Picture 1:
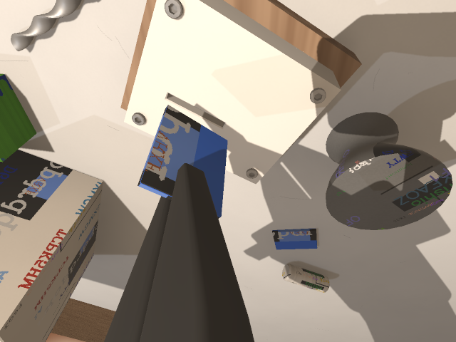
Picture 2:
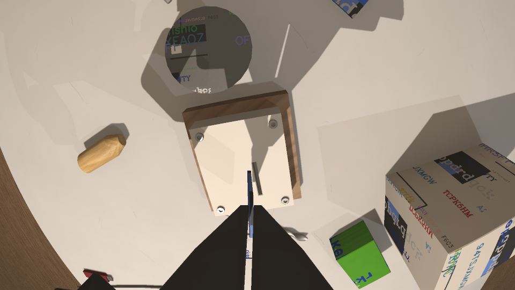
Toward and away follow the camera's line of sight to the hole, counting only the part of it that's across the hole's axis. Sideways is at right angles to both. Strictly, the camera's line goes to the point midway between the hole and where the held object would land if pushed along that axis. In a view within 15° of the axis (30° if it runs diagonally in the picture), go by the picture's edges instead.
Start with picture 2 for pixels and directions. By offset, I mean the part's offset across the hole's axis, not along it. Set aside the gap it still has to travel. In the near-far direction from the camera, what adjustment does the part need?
Move it farther from the camera.

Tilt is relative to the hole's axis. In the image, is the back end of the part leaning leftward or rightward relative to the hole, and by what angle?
Rightward, 3°

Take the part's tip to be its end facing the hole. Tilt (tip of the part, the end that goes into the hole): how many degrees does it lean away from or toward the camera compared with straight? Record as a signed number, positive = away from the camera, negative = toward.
7°

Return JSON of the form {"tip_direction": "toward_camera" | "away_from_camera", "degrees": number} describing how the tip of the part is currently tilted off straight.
{"tip_direction": "away_from_camera", "degrees": 7}

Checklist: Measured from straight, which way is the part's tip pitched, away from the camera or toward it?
The tip is pitched 7° away from the camera.

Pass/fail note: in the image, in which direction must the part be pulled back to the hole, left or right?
Right

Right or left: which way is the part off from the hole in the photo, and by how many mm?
Left, 5 mm

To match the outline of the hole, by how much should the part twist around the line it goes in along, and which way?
Anticlockwise, 10°.
